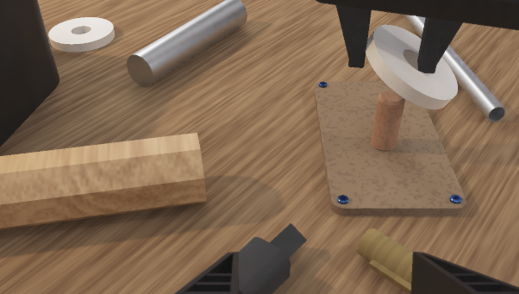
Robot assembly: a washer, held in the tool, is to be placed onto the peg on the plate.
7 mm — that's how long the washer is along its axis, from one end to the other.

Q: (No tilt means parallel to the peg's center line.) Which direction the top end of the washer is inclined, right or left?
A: It is inclined to the right.

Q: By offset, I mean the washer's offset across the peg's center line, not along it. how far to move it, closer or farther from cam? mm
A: farther, 2.1 mm

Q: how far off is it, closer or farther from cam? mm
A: closer, 2.1 mm

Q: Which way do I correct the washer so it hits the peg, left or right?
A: left
